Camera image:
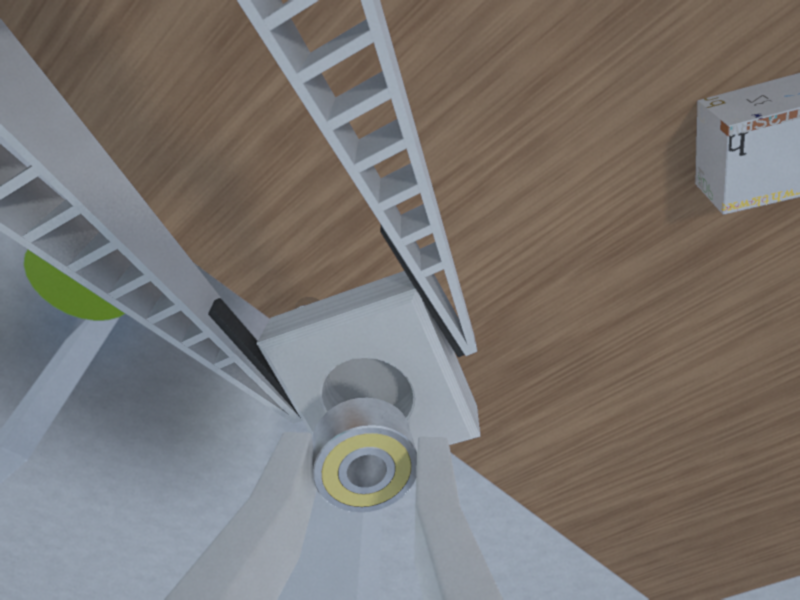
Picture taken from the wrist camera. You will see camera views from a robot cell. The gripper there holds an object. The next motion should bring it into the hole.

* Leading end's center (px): (361, 440)
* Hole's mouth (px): (367, 398)
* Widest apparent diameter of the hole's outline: 92 px
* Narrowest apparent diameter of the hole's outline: 74 px
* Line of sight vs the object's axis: 37°
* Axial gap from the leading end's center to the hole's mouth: 14 mm
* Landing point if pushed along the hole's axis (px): (368, 404)
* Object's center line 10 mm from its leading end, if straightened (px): (356, 469)
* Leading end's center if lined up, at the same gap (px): (360, 433)
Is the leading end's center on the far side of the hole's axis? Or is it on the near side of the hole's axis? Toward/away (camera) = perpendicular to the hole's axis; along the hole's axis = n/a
Far side
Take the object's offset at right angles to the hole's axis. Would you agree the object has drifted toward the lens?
No
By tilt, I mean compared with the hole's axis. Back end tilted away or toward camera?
toward
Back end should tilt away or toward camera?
away
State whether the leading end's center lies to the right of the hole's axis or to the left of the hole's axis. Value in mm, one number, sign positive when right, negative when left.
1
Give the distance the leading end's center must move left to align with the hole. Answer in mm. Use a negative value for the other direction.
1
